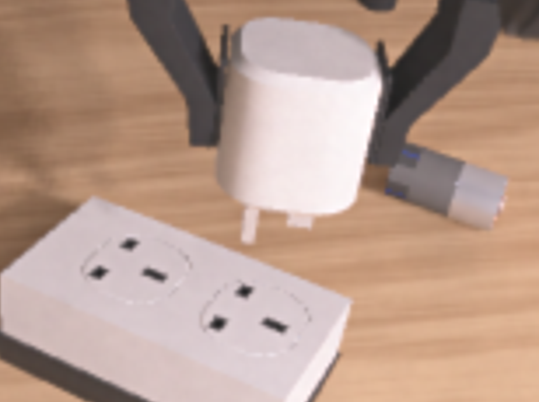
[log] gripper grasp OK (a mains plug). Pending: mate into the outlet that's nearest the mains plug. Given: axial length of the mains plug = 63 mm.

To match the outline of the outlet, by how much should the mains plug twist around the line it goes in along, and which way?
Clockwise, 24°.
